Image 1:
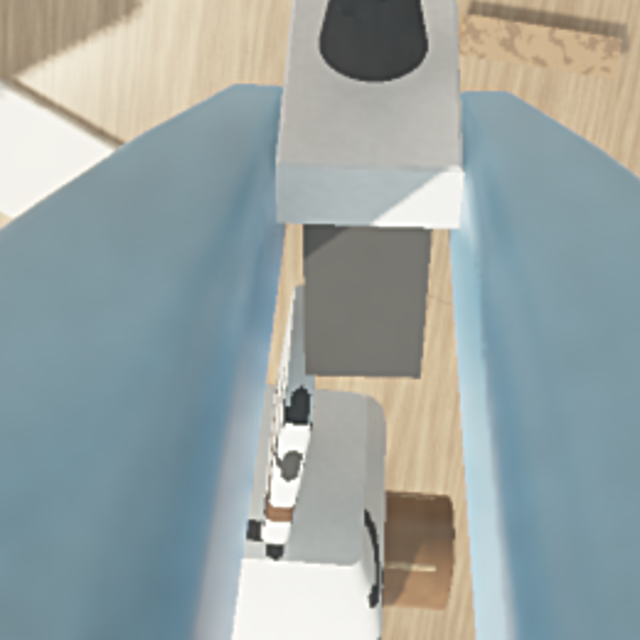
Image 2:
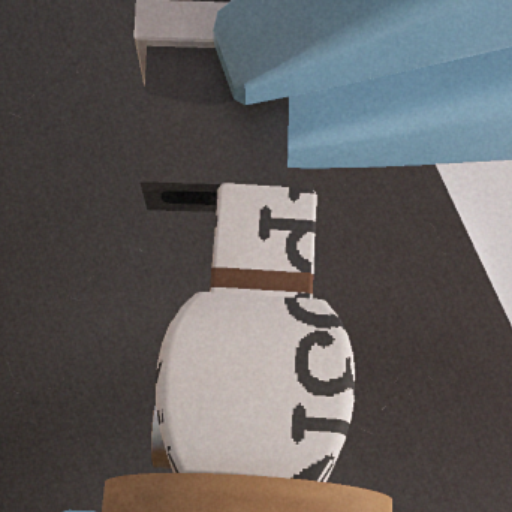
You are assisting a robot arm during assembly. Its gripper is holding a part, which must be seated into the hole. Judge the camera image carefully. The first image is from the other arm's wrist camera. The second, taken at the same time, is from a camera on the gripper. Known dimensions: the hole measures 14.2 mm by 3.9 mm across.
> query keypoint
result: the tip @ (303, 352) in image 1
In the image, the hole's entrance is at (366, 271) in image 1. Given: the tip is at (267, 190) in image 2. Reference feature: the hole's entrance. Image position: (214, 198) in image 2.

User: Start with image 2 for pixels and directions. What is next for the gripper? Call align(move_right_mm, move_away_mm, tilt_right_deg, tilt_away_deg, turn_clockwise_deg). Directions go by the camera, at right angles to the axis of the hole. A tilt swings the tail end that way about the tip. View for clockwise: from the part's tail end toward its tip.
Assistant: align(-6.8, 4.7, 2, 7, 0)

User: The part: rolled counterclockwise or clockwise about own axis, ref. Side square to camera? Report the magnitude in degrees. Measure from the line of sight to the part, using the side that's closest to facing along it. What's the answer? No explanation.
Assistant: 0°
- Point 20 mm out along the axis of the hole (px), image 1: (362, 412)
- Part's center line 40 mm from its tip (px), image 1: (258, 583)
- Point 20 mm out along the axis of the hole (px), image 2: (209, 345)
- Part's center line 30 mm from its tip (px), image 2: (253, 416)
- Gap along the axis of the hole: 0.8 mm
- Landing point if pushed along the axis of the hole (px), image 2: (267, 184)
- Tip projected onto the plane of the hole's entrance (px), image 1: (302, 346)

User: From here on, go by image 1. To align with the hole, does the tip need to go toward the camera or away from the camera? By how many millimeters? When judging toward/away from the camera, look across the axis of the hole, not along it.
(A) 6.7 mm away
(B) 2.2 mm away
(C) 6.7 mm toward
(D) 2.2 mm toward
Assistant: A

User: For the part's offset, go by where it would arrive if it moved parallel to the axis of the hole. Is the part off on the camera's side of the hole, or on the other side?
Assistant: the camera's side

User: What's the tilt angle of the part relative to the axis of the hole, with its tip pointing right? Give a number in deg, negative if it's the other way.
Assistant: 7

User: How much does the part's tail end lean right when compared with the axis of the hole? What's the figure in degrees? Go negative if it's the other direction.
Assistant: -7

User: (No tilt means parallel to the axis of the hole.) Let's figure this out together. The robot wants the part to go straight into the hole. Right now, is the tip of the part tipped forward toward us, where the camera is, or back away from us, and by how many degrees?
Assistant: Forward toward us, 2 degrees.

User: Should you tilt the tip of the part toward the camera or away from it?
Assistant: away
